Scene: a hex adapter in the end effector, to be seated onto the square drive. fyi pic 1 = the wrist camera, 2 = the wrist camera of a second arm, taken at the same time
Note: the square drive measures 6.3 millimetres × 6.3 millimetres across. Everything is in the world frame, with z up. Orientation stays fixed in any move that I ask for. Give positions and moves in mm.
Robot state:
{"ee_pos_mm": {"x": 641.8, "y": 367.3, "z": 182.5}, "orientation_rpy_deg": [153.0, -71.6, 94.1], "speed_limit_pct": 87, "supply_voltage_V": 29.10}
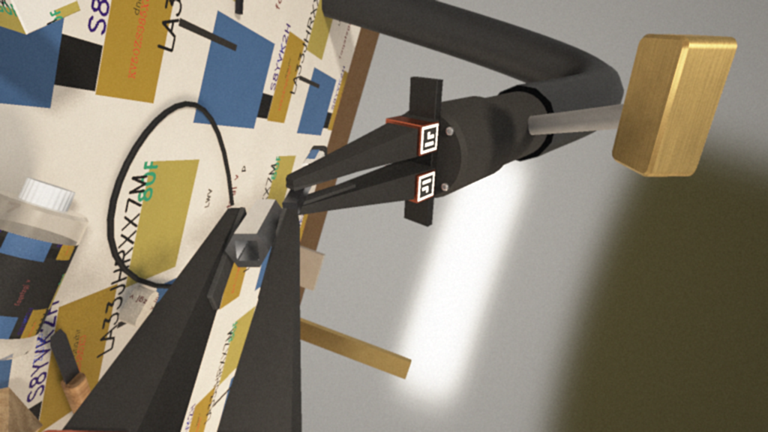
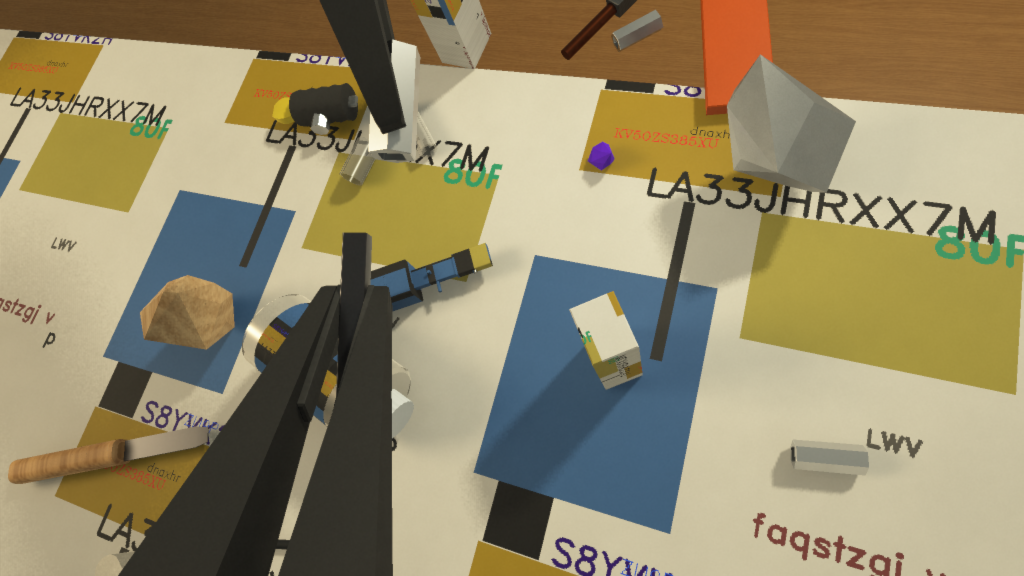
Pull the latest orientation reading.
[153.0, -71.6, 94.1]
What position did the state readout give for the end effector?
{"x": 641.8, "y": 367.3, "z": 182.5}
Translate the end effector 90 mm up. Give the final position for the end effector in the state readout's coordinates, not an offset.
{"x": 641.8, "y": 367.3, "z": 272.5}
